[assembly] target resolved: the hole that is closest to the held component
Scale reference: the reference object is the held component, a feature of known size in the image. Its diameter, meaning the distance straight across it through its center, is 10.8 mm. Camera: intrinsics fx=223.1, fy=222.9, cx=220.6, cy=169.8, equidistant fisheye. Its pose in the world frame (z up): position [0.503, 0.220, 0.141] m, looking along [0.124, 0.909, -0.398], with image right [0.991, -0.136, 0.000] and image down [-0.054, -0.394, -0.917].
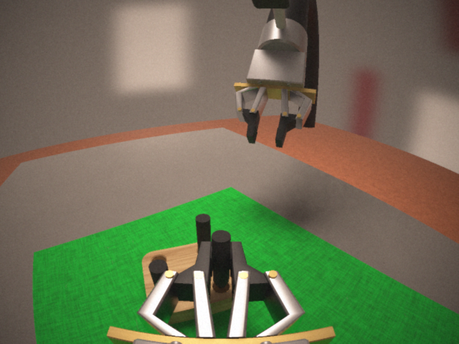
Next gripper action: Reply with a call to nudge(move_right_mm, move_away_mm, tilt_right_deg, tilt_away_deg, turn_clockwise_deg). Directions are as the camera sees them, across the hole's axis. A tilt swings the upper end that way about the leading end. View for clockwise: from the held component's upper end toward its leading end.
nudge(0.0, -0.5, 0, 0, 0)
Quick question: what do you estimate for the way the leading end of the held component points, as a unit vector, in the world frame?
[0.00, 0.00, -1.00]
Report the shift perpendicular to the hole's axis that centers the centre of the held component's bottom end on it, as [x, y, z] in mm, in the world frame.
[-0.1, -0.5, 0.0]
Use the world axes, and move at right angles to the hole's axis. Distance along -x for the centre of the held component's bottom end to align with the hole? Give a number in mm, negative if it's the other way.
0.1
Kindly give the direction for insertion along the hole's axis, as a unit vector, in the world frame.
[0.00, 0.00, -1.00]
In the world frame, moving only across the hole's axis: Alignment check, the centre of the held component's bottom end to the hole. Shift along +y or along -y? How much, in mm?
-y, 0.5 mm
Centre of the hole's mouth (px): [221, 285]
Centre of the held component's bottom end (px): [221, 284]
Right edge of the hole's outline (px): [229, 285]
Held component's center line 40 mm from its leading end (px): [221, 242]
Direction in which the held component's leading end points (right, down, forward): [0.00, 0.92, 0.40]
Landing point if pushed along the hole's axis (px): [221, 285]
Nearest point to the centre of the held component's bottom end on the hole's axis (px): [221, 285]
